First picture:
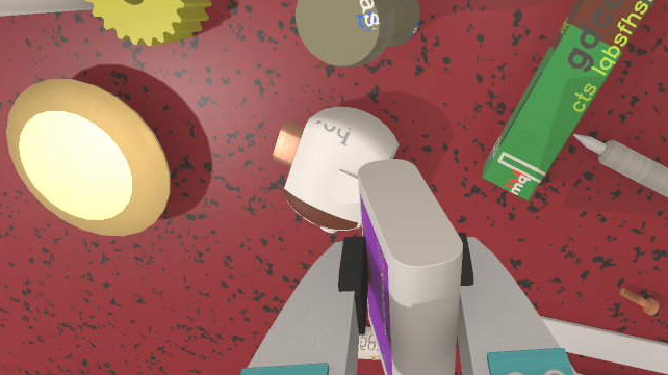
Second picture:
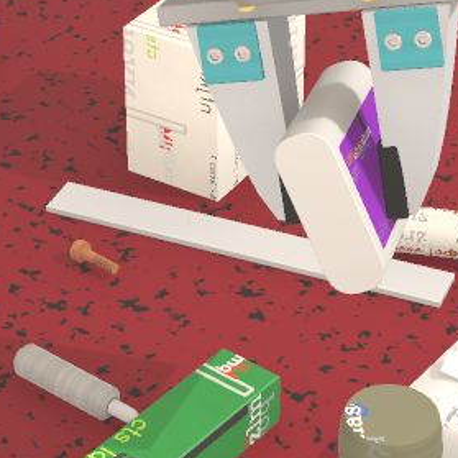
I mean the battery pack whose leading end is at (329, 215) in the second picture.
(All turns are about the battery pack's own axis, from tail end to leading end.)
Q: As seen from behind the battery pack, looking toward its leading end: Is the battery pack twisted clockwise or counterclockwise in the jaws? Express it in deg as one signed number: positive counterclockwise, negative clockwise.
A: -15
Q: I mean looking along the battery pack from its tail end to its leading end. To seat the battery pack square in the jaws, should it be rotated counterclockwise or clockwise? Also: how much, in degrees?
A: Counterclockwise, 15°
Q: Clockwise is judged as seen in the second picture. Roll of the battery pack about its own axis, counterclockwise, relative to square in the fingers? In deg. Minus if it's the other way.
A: 15
